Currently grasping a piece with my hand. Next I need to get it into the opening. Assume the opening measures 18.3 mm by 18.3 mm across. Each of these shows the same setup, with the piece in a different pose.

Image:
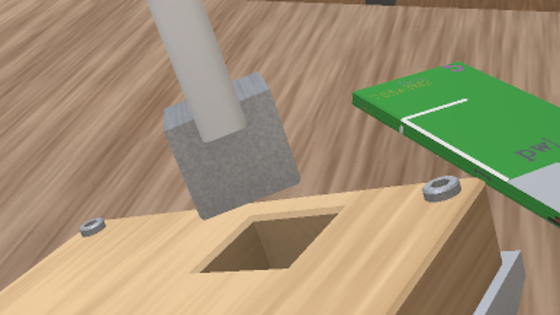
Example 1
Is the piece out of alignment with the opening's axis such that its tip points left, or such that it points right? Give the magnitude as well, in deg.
0°
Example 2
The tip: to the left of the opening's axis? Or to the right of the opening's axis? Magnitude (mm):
0 mm
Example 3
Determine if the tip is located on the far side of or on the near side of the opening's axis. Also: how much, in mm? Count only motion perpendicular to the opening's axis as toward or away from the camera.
0 mm
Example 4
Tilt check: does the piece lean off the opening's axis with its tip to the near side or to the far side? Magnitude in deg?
0°
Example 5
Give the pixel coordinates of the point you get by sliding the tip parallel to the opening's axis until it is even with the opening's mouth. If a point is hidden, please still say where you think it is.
(266, 239)

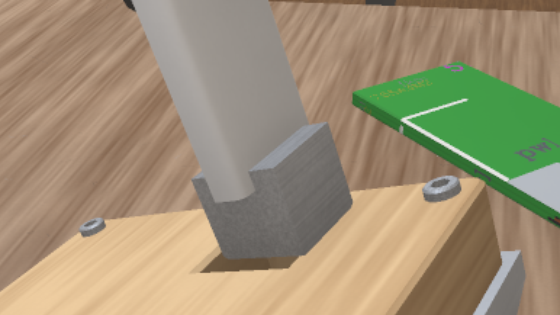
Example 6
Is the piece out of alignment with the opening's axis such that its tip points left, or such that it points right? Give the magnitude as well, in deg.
0°
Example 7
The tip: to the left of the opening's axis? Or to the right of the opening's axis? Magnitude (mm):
right, 4 mm
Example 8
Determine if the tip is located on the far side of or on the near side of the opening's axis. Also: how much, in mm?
near side, 2 mm
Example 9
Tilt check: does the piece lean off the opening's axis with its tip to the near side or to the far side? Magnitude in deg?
0°
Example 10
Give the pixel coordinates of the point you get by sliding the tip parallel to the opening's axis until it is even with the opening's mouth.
(290, 234)

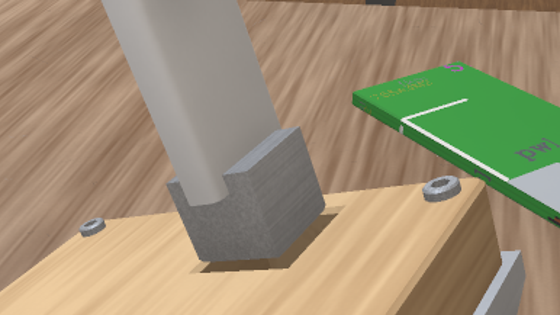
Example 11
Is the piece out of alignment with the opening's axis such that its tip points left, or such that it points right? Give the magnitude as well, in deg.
0°
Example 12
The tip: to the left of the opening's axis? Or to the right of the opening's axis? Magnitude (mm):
0 mm
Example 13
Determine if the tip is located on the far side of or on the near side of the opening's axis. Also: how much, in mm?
0 mm
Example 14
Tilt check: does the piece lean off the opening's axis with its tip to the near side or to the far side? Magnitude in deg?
0°
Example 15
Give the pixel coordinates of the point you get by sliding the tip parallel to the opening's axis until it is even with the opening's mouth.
(265, 239)

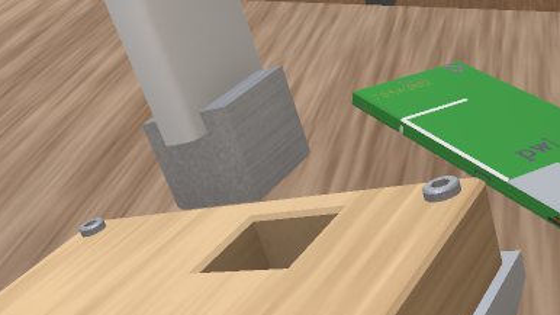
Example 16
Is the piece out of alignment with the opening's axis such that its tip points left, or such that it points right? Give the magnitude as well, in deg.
0°
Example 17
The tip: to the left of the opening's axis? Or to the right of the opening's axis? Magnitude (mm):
0 mm
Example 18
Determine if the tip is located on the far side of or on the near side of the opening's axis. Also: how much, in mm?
0 mm
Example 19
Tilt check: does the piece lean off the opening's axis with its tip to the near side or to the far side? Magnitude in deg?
0°
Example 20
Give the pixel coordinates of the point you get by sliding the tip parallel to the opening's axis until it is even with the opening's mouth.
(267, 239)

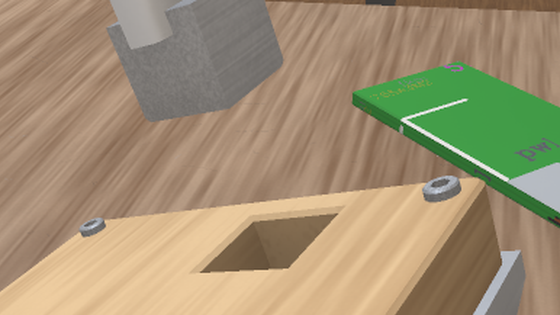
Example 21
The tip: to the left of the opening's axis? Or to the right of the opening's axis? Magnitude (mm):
right, 1 mm
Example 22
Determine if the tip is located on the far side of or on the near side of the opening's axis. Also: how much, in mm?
far side, 2 mm
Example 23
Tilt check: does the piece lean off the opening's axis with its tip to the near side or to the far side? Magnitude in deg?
far side, 3°
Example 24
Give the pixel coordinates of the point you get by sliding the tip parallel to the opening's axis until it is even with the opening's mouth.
(269, 233)

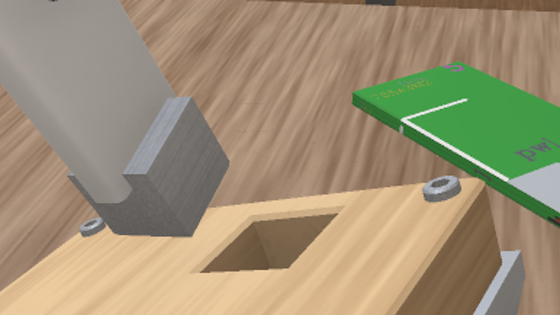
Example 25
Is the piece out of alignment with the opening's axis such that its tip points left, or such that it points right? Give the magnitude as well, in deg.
right, 9°
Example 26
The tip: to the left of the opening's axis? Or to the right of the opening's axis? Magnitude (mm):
left, 12 mm
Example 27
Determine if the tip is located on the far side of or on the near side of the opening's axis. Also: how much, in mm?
far side, 7 mm
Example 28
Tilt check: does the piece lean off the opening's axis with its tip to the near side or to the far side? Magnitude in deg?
far side, 20°
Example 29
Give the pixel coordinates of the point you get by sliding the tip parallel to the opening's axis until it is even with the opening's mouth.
(196, 251)

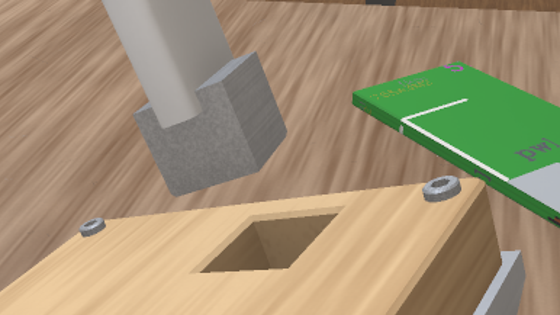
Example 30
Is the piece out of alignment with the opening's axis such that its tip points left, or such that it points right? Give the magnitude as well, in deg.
right, 3°
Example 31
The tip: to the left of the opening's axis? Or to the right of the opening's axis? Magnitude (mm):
left, 1 mm
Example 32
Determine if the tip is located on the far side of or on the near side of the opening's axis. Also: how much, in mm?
far side, 7 mm
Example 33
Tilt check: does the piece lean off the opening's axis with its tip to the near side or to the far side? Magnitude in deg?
near side, 2°
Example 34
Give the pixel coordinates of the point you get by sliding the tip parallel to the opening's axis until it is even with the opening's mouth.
(256, 228)

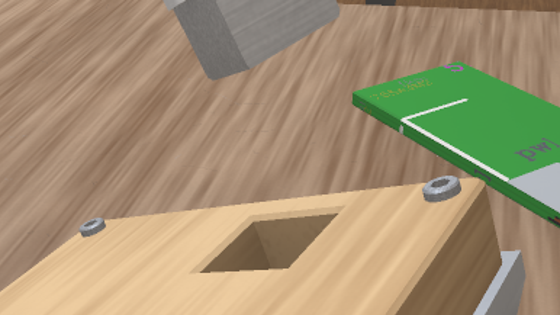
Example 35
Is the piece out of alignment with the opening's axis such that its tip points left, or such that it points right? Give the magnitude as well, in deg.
right, 7°
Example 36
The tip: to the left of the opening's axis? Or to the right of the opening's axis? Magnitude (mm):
right, 11 mm
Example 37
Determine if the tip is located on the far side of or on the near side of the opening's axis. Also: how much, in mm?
0 mm
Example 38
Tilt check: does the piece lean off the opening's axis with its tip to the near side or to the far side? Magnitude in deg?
near side, 5°
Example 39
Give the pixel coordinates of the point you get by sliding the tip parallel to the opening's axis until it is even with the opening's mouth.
(328, 216)
